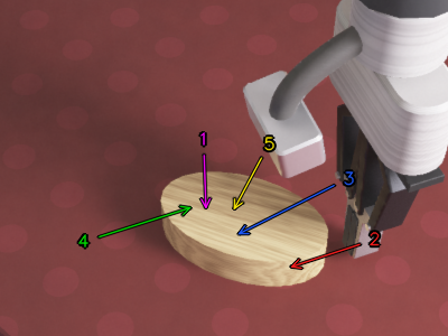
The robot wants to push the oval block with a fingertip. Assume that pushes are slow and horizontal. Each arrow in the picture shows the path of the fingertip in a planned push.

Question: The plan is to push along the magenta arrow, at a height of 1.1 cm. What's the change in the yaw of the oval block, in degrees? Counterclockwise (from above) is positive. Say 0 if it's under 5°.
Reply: 18
